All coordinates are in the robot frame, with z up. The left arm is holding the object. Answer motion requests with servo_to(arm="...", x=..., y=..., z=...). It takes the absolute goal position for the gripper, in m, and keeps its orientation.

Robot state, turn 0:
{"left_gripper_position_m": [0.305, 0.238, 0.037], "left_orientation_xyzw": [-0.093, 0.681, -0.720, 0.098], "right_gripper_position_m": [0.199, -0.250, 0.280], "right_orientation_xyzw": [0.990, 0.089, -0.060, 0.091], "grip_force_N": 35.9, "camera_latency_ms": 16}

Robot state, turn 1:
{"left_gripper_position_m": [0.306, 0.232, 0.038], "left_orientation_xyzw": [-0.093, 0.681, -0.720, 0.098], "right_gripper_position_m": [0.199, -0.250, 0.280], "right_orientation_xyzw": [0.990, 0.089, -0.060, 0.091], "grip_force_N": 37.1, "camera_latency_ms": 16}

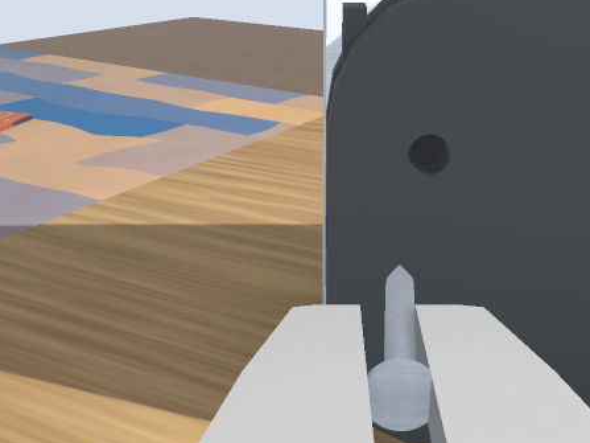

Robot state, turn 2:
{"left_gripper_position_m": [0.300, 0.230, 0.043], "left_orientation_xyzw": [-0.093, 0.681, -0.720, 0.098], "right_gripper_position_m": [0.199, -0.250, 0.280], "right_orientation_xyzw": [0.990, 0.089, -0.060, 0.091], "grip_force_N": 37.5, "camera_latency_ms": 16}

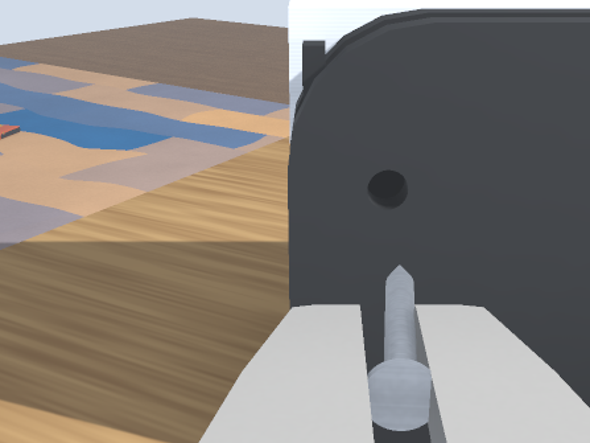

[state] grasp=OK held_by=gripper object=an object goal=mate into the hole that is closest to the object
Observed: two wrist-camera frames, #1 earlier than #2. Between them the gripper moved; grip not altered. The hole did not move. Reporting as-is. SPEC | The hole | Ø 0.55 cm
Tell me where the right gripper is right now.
[0.199, -0.250, 0.280]
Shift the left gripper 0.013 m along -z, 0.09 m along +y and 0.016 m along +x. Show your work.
Now at [0.300, 0.230, 0.043]
Move by [0.016, 0.090, -0.013]
x: 0.300 + 0.016 = 0.316
y: 0.230 + 0.090 = 0.320
z: 0.043 - 0.013 = 0.030
=> servo_to(arm="left", x=0.316, y=0.320, z=0.030)
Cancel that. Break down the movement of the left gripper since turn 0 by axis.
[-0.005, -0.008, 0.006]
